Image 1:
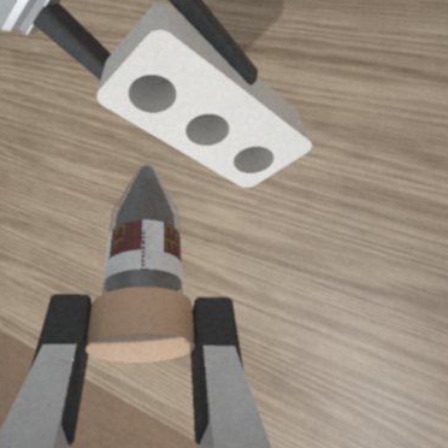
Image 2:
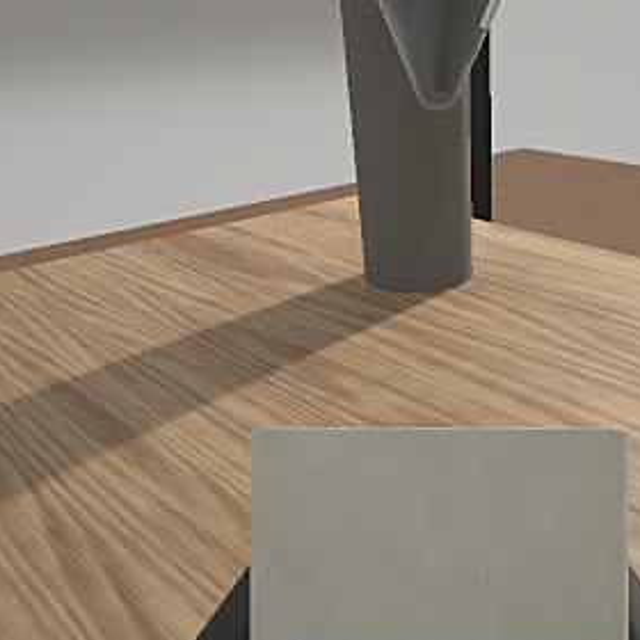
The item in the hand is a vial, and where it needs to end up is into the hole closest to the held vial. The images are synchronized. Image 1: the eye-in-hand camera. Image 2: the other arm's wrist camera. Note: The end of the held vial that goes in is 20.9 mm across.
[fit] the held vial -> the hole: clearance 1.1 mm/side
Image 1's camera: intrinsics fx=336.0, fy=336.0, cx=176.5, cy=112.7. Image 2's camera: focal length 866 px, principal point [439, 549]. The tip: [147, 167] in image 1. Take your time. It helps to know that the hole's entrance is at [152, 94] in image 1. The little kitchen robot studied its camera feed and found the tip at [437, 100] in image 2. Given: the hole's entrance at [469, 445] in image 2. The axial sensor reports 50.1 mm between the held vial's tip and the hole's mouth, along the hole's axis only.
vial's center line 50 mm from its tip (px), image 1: [141, 333]
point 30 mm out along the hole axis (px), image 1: [149, 139]
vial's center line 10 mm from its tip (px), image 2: [438, 34]
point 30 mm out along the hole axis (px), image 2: [469, 246]
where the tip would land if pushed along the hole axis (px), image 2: [437, 442]
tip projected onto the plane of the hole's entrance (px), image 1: [152, 84]
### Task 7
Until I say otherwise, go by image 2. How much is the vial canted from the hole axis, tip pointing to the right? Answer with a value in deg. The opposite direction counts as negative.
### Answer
-1
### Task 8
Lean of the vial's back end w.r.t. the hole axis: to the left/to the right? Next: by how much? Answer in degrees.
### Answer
right, 1°
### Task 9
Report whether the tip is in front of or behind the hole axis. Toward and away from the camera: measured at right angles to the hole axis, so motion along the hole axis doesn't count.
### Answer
in front
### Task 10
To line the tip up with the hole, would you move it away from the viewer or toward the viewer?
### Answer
away
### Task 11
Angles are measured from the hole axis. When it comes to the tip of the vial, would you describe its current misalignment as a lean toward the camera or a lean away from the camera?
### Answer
Toward
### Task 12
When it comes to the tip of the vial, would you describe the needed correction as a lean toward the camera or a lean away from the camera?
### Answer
Away
